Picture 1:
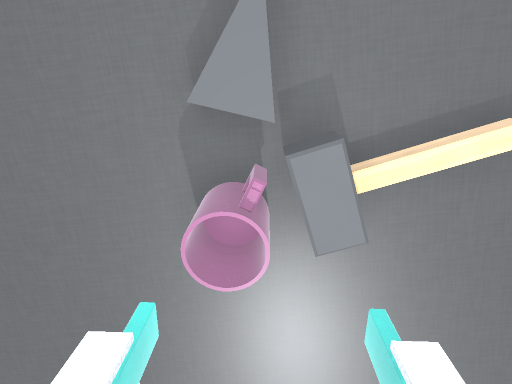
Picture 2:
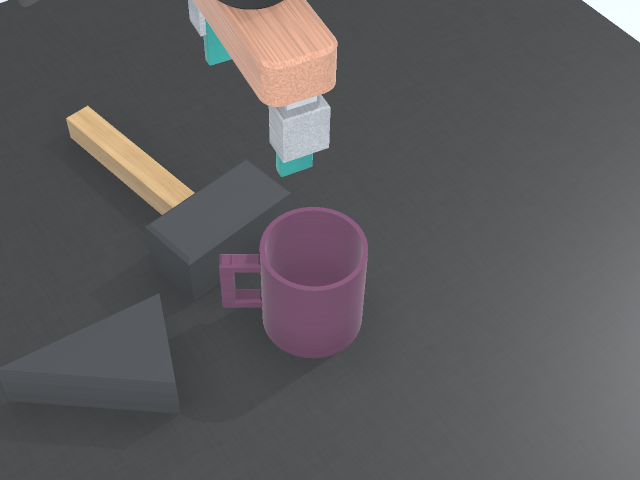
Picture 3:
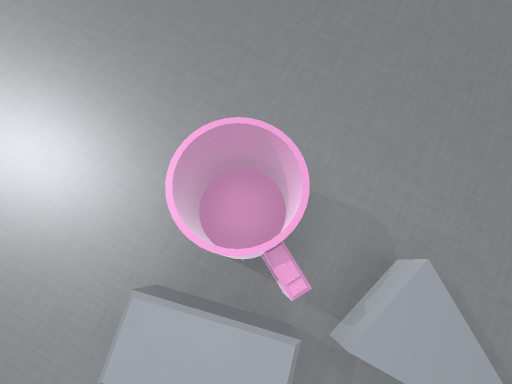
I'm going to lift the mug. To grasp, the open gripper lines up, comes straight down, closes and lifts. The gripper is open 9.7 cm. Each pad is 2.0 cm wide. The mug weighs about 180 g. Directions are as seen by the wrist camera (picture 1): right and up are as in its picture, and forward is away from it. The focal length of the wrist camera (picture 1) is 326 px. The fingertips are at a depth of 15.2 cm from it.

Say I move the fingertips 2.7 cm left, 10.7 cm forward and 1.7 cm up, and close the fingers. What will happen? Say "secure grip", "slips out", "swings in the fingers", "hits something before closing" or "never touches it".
never touches it

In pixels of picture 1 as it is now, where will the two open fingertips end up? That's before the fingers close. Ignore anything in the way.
(164, 245) and (286, 248)

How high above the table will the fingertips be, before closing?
8.1 cm

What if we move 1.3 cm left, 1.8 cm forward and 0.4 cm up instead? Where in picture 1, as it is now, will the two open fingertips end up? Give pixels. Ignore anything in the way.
(142, 299) and (328, 304)

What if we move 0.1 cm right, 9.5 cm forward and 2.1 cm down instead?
(197, 298) and (325, 301)

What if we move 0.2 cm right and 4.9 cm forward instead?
(184, 288) and (341, 292)

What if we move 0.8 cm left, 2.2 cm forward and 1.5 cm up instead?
(156, 274) and (337, 279)

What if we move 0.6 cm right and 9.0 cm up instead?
(170, 126) and (378, 129)

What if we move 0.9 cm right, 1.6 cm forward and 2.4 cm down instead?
(184, 353) and (373, 359)
